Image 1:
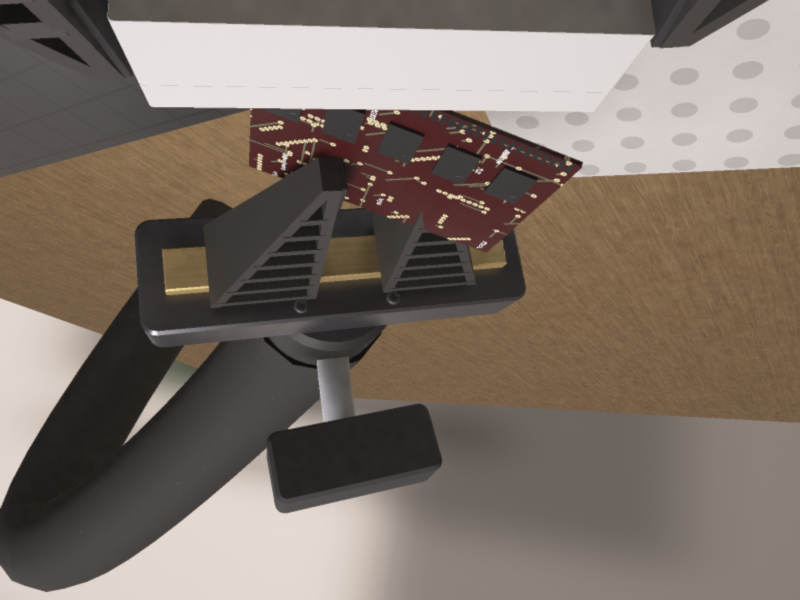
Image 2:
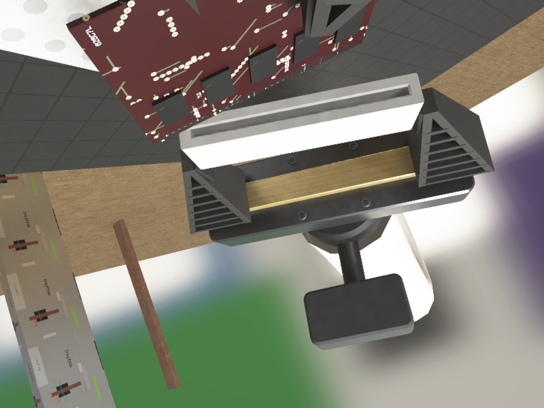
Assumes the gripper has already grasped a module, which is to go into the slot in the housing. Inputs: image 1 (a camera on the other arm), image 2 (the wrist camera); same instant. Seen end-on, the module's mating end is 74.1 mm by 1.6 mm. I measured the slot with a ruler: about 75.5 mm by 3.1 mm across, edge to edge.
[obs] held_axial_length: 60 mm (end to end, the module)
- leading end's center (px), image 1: (424, 102)
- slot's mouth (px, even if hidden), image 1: (380, 82)
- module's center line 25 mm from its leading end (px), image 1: (398, 155)
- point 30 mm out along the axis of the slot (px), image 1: (369, 153)
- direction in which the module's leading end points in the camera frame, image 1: [0.23, -0.24, -0.94]
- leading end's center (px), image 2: (259, 91)
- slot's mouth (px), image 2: (297, 111)
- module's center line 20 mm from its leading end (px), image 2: (257, 57)
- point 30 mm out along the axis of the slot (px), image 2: (289, 67)
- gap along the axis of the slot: 0.0131 m
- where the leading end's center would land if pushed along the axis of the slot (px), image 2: (265, 108)
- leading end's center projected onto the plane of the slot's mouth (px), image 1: (435, 66)

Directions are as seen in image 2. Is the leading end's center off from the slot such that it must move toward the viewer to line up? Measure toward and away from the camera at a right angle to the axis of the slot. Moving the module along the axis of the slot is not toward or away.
yes

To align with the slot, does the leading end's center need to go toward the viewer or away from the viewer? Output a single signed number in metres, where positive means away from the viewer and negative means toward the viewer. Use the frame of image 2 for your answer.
-0.0043

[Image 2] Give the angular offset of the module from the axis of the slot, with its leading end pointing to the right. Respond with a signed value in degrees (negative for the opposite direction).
-7

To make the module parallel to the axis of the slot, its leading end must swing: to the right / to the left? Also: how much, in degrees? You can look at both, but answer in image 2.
right, 7°

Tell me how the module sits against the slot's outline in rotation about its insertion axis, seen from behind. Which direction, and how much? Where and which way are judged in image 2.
Counterclockwise, 19 degrees

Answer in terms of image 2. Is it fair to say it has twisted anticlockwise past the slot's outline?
Yes

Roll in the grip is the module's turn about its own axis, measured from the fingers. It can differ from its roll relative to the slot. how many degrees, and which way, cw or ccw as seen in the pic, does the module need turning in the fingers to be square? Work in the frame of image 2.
25° cw

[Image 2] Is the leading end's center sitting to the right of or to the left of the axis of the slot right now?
left

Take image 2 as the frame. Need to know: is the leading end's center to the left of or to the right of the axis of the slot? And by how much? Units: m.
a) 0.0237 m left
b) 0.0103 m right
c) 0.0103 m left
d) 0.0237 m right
c

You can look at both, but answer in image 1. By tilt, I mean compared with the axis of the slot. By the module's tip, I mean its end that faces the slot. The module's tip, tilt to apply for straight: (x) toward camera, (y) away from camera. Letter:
x
